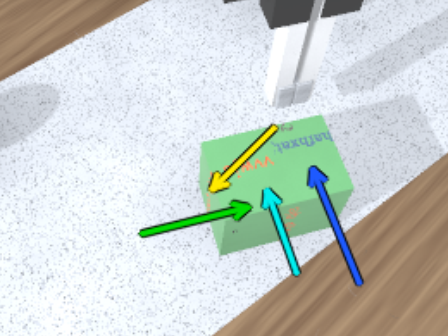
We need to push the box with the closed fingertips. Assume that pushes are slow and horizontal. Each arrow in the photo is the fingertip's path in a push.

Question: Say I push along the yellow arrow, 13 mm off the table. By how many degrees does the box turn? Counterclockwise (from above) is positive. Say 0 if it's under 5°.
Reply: 20
